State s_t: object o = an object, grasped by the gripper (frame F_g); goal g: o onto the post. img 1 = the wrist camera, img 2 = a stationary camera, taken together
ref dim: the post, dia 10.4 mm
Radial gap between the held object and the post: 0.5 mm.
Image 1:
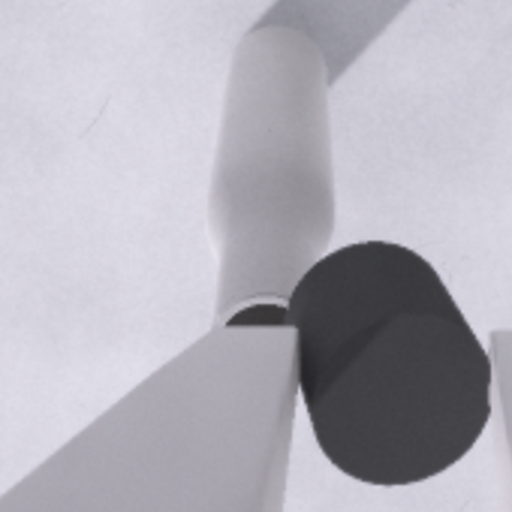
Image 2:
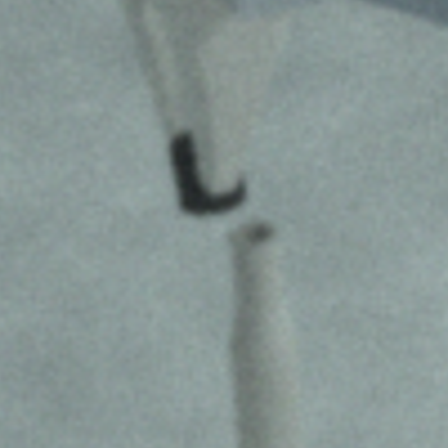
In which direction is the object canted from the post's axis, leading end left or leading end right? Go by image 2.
right
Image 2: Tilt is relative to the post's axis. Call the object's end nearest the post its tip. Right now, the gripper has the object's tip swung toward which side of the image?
Right
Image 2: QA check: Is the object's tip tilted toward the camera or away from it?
The tip is tilted 7° toward the camera.
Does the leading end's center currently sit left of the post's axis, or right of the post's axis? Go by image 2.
left
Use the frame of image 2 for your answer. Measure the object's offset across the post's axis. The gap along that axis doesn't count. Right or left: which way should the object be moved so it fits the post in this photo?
right
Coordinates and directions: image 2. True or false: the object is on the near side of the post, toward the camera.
False
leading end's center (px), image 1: [366, 317]
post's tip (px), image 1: [265, 345]
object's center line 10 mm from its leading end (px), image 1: [391, 373]
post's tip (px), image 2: [253, 233]
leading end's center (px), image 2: [213, 202]
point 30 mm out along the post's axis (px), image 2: [242, 104]
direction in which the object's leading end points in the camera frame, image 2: [0.14, 0.84, 0.53]
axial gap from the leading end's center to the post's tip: 4.3 mm
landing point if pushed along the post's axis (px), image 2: [215, 220]
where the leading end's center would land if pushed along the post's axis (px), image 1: [363, 294]
